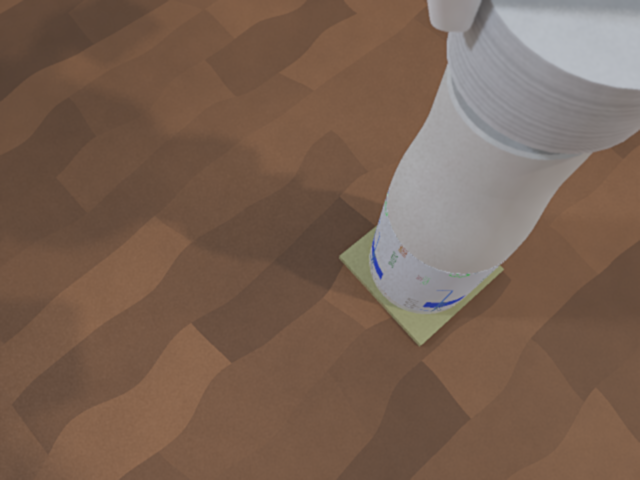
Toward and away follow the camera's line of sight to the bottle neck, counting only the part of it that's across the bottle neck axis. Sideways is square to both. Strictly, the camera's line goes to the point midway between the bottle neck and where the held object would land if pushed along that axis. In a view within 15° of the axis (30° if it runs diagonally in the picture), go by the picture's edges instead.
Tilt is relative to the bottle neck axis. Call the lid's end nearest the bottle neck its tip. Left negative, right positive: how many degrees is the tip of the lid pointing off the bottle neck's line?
-3°
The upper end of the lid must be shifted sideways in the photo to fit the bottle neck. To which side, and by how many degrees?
Left, 3°
